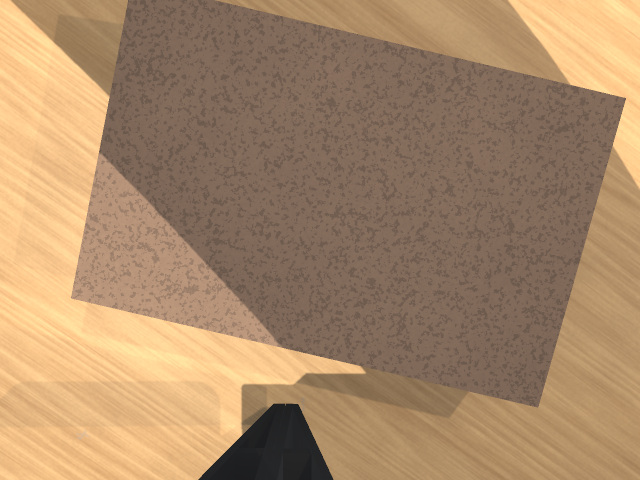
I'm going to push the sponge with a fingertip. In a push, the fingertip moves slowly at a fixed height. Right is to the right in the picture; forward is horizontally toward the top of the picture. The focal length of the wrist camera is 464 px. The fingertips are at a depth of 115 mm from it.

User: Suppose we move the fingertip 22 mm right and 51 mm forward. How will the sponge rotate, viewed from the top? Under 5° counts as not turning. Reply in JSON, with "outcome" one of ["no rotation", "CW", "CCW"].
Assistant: {"outcome": "CCW"}

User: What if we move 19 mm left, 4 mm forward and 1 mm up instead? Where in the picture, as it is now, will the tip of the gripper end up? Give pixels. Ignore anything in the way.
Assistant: (209, 410)

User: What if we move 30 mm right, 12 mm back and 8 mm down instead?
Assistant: (399, 451)
